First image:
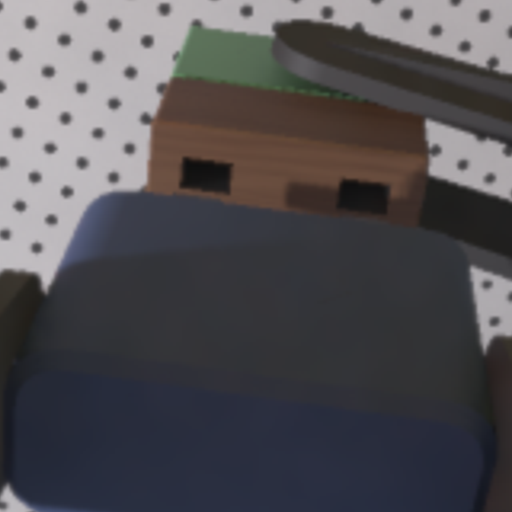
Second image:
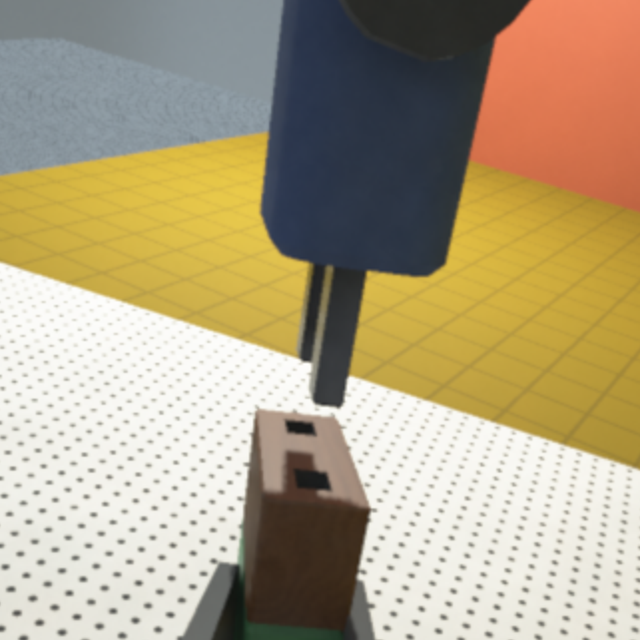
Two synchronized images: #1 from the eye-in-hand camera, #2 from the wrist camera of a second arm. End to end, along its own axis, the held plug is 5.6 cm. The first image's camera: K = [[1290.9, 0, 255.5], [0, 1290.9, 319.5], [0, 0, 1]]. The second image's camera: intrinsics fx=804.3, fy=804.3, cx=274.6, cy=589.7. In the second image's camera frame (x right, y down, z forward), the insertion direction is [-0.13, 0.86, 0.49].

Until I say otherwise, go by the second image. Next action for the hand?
It's lined up and straight, so push it straight in.
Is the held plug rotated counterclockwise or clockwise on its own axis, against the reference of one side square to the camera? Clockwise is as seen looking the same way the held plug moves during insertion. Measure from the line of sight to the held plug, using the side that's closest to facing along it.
Counterclockwise
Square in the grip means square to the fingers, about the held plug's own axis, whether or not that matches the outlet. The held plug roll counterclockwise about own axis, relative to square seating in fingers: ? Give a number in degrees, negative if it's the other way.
0
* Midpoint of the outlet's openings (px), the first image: (284, 186)
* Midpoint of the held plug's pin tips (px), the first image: (279, 219)
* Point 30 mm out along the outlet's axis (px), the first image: (271, 288)
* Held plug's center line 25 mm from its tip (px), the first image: (266, 310)
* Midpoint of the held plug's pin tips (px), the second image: (316, 378)
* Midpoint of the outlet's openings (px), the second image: (305, 451)
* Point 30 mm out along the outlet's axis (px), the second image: (339, 229)
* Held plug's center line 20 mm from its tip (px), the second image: (341, 223)
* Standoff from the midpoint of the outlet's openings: 10.7 mm
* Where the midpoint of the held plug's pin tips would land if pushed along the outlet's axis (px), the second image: (305, 451)
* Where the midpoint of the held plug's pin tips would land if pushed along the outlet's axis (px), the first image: (283, 186)
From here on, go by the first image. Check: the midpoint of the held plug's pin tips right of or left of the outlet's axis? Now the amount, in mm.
0.2 mm left
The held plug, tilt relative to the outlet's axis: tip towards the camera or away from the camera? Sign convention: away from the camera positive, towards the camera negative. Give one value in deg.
0
